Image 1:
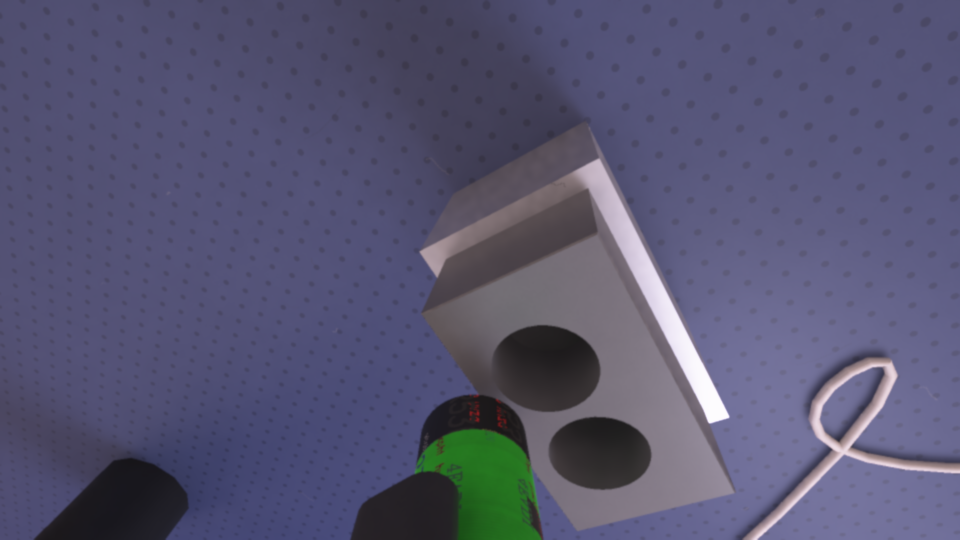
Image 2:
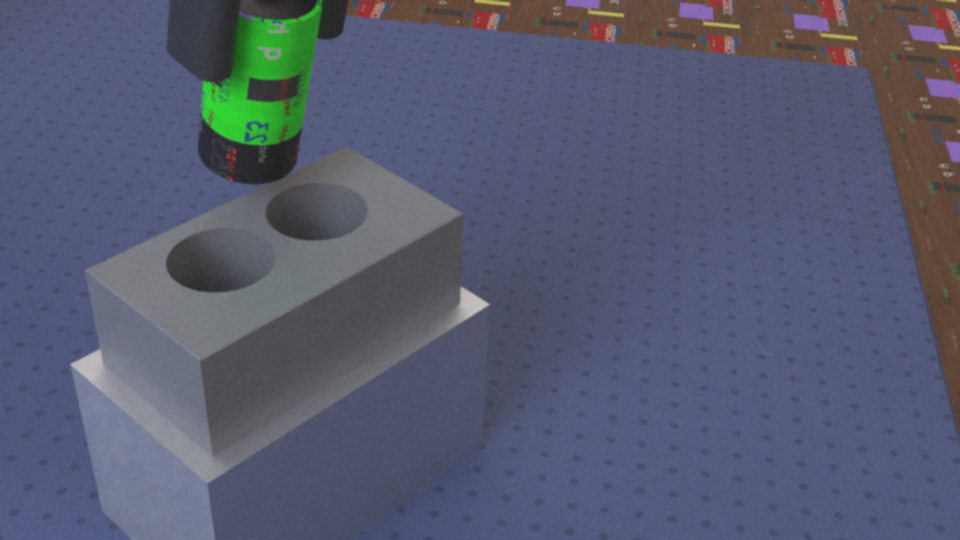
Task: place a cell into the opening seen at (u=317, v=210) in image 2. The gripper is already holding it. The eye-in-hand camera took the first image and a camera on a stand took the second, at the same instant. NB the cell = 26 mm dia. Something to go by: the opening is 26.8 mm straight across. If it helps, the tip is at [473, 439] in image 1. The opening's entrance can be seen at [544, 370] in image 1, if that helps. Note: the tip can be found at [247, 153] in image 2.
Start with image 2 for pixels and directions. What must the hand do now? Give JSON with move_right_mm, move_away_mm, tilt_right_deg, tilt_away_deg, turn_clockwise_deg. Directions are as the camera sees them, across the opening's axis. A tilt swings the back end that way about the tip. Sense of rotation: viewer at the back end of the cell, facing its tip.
{"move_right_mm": 17.0, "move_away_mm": -14.8, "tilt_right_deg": -10, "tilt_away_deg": 8, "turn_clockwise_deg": 0}
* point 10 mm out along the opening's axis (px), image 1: [544, 398]
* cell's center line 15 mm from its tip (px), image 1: [473, 484]
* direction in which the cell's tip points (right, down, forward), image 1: [-0.01, -0.30, 0.96]
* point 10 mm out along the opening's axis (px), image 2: [315, 178]
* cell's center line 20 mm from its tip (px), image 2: [255, 92]
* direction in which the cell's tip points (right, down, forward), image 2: [-0.23, 0.71, 0.67]
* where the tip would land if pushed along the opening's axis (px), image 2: [250, 183]
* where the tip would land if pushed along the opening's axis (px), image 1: [478, 411]
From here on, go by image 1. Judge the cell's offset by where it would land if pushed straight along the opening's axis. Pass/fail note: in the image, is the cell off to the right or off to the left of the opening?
Off to the left
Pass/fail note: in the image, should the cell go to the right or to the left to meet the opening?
To the right
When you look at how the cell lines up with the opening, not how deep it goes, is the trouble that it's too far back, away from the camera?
Yes
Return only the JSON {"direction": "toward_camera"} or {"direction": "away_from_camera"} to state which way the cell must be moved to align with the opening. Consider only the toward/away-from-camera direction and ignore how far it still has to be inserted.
{"direction": "toward_camera"}
